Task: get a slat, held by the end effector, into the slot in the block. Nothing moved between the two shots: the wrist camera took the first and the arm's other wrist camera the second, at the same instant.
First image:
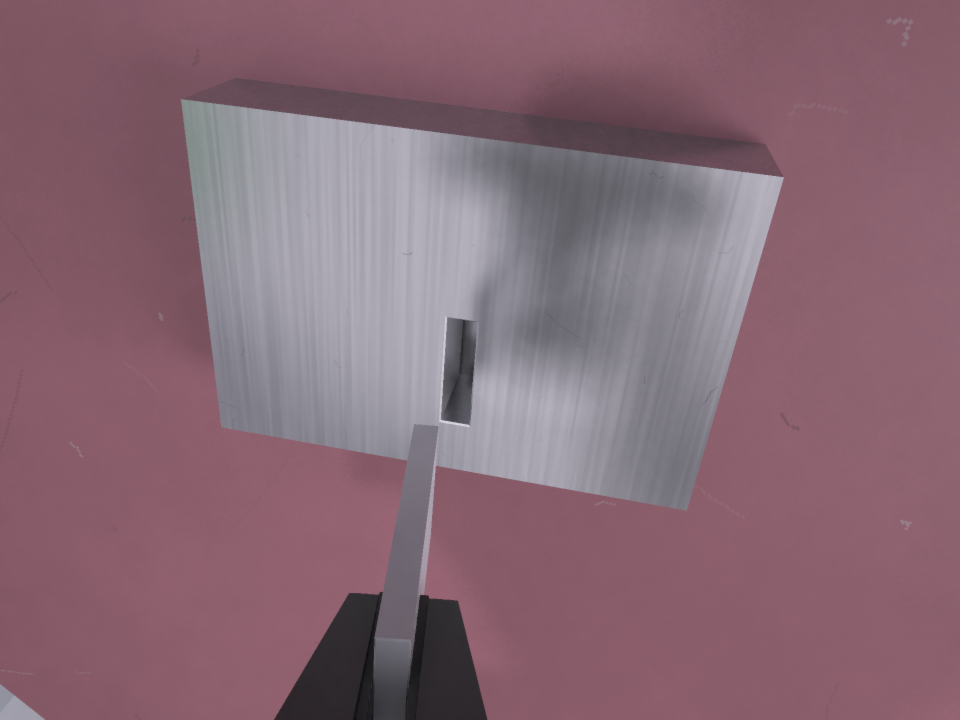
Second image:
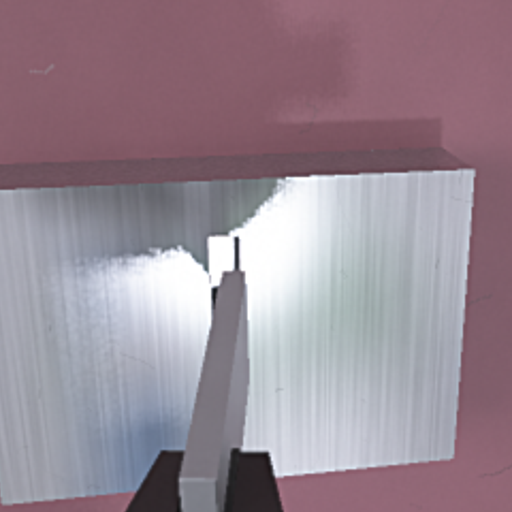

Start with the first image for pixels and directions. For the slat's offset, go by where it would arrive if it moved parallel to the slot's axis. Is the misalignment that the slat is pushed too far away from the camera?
Yes

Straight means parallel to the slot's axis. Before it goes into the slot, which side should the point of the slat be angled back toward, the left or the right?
It should be angled back toward the right.

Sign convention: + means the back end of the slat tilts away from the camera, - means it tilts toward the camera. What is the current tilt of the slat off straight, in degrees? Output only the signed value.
-9
